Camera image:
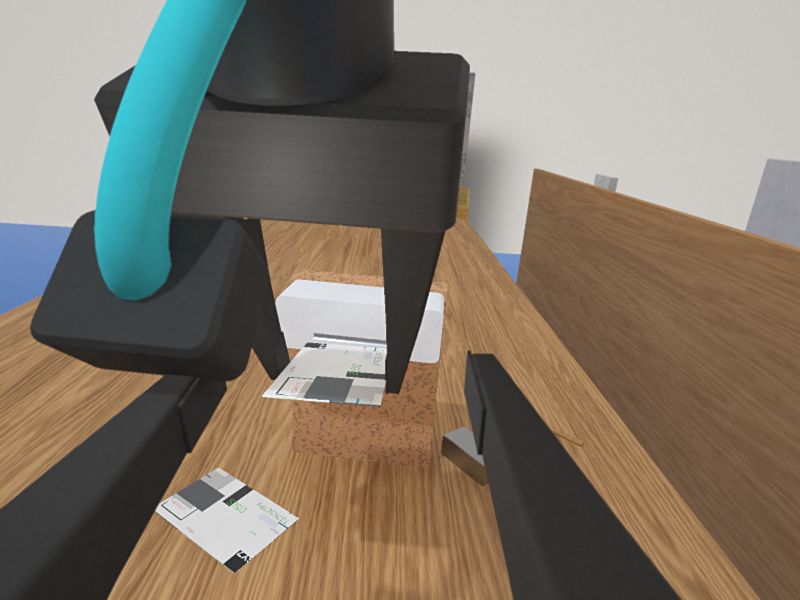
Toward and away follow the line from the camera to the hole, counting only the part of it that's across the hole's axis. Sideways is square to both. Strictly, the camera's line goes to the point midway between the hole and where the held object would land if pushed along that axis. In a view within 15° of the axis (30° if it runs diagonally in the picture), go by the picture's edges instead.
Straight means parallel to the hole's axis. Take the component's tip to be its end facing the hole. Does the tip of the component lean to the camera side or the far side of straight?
It leans to the far side, by 9°.
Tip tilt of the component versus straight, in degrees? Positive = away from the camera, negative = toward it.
+9°
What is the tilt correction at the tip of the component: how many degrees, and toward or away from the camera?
9° toward the camera
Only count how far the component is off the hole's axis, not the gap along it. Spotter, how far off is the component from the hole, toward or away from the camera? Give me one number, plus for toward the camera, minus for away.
+4 mm
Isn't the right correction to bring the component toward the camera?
No
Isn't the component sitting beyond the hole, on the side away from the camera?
No
